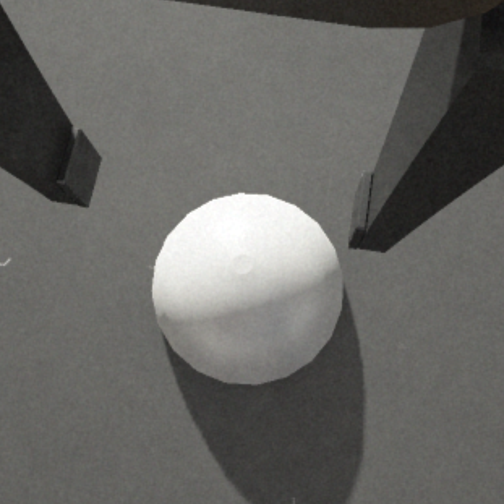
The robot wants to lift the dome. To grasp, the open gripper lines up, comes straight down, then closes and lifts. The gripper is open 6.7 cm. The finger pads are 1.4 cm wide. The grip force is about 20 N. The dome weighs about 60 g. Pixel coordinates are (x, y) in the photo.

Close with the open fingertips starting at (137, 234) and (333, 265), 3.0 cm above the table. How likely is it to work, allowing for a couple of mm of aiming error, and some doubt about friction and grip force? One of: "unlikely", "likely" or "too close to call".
unlikely
